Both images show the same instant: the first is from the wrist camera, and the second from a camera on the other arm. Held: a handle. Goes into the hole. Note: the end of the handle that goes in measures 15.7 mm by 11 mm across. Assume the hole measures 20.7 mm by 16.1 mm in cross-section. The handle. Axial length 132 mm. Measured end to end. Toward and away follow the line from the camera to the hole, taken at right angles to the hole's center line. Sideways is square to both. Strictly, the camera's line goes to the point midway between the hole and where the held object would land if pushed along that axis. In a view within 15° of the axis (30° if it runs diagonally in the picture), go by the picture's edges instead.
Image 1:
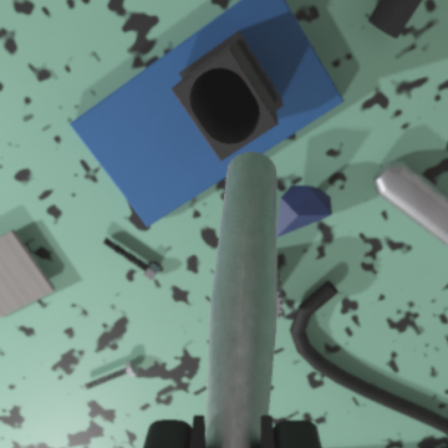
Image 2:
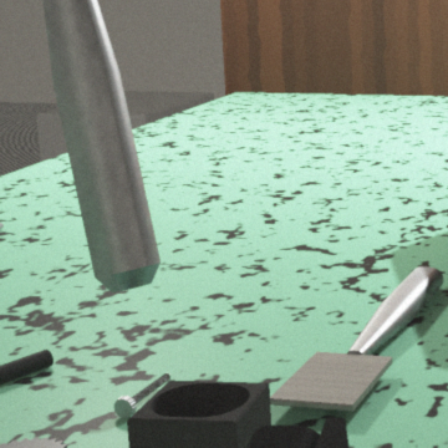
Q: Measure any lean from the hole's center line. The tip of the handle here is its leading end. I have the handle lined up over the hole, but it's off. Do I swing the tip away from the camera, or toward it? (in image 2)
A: Away from the camera.

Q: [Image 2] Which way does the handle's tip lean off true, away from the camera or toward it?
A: Toward

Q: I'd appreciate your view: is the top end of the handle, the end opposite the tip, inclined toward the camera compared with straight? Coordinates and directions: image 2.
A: No

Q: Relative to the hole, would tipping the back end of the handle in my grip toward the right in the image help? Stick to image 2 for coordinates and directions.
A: Yes

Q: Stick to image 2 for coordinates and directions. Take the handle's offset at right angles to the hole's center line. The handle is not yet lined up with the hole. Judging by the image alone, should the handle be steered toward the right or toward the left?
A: Toward the right

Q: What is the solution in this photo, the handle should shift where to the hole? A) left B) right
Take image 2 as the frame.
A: B

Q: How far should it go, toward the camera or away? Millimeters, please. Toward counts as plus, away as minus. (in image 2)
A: +6 mm

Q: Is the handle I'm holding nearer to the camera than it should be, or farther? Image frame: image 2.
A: It's farther than it should be.
